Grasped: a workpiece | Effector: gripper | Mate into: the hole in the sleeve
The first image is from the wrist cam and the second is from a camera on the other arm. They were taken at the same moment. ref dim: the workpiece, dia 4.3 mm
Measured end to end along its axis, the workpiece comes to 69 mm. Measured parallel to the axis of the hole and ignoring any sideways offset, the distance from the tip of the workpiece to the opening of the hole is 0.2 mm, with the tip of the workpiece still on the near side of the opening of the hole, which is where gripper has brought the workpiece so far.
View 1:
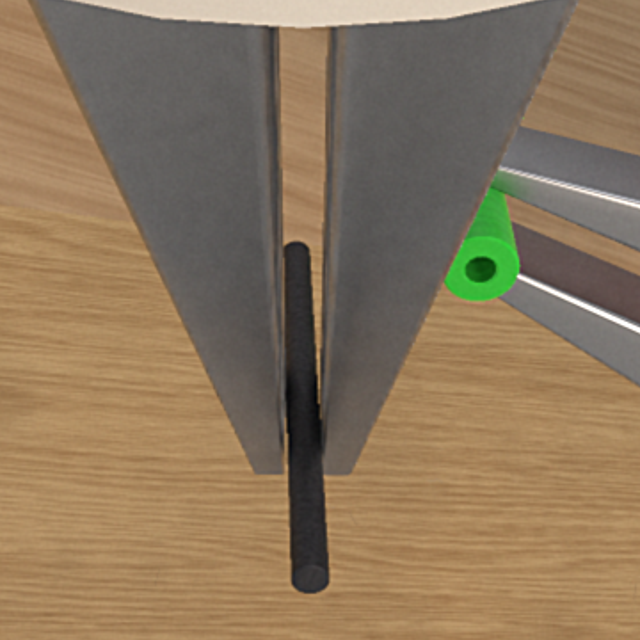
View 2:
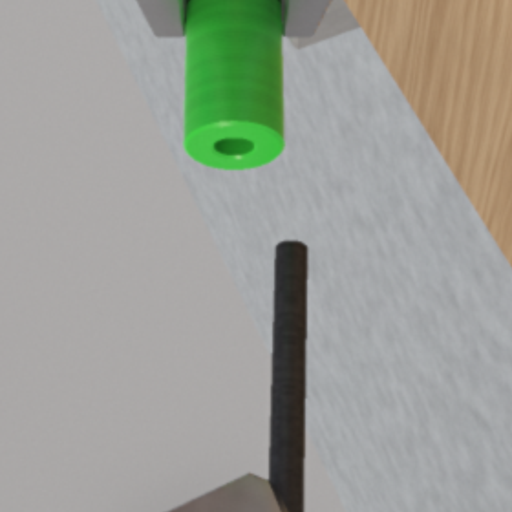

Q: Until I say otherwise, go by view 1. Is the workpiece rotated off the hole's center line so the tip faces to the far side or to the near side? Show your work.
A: Tip at x=296, y=252
50 mm back along its center line: x=305, y=467
If it were straight, that would be at x=294, y=478
The difference has a component of 10.0 px to the near side
At about 6.32 px/mm, that's 10.0 / 6.32 = 1.6 mm
Its back end leans asin(1.6 / 50) = 2° that way, so its tip points to the far side
=> far side
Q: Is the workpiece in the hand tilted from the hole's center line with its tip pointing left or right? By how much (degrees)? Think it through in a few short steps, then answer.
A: Tip at x=296, y=252
50 mm back along its center line: x=305, y=467
If it were straight, that would be at x=294, y=478
The difference has a component of 12.8 px right
At about 8.35 px/mm, that's 12.8 / 8.35 = 1.5 mm
Its back end leans asin(1.5 / 50) = 2° that way, so its tip points left
=> 2° left
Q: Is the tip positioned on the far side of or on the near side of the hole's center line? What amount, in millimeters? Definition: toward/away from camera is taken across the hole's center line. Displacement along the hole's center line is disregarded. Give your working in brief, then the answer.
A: View 1: tip at x=296, y=252, hole at x=480, y=270
View 2: tip at x=291, y=246, hole at x=234, y=148
Let g be the gap along the axis, d the offset away from view 1's camera, and s the offset to the right in view 1
s ≈ -26.9 mm
In view 1 it looks -7.5 mm out along the axis: 0.56 g + 0.82 d + 0.09 s = -7.5
In view 2 it looks 12.5 mm out along the axis: 0.89 g - 0.22 d - 0.41 s = 12.5
Solving: g = 0.1 mm, d = -6.3 mm
=> 6.3 mm to the near side
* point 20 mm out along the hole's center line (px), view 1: x=494, y=351
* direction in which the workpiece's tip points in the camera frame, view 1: [-0.02, -0.59, 0.81]
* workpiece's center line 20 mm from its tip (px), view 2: x=288, y=398
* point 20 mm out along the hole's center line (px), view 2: x=234, y=315
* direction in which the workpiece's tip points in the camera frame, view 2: [0.04, -0.82, 0.57]
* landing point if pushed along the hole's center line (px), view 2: x=291, y=244
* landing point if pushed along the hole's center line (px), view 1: x=296, y=251
